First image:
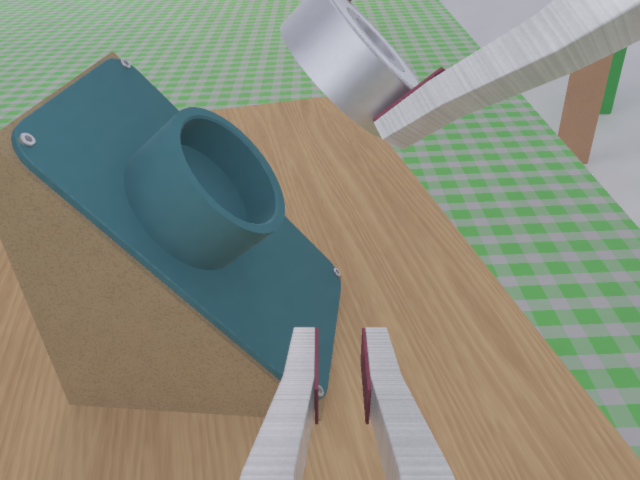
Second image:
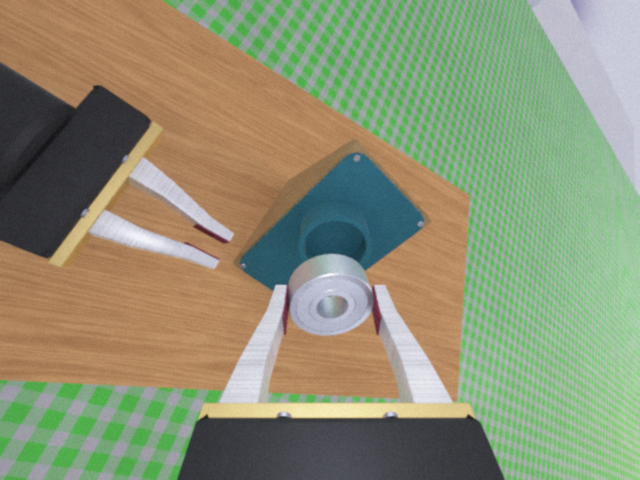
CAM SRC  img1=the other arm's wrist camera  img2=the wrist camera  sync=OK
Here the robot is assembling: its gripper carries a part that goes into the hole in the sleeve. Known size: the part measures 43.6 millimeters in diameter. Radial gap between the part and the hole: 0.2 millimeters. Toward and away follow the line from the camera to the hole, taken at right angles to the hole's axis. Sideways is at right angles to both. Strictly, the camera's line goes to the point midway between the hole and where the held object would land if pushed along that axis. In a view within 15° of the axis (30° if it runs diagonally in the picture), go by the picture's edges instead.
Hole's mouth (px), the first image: [232, 168]
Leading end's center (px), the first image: [335, 80]
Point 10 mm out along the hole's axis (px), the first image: [252, 152]
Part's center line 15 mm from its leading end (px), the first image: [373, 42]
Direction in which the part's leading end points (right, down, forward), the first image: [-0.70, 0.60, 0.39]
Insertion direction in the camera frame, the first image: [-0.74, 0.51, 0.44]
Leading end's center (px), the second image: [327, 286]
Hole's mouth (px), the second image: [335, 248]
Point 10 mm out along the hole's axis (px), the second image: [335, 256]
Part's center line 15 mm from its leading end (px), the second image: [332, 305]
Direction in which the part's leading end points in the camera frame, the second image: [-0.12, -0.55, 0.83]
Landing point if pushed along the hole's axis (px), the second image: [326, 236]
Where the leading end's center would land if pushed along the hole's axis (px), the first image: [217, 178]
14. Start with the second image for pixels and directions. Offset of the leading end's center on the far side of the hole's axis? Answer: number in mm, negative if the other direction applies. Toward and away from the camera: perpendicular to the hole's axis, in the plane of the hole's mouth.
-11
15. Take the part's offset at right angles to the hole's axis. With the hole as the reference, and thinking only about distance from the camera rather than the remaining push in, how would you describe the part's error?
Closer to the camera than the target
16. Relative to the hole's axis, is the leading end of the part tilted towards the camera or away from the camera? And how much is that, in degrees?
Towards, 0.9°
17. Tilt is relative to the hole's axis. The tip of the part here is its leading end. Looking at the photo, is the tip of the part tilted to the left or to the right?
To the left.
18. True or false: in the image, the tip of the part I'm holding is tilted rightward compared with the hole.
False
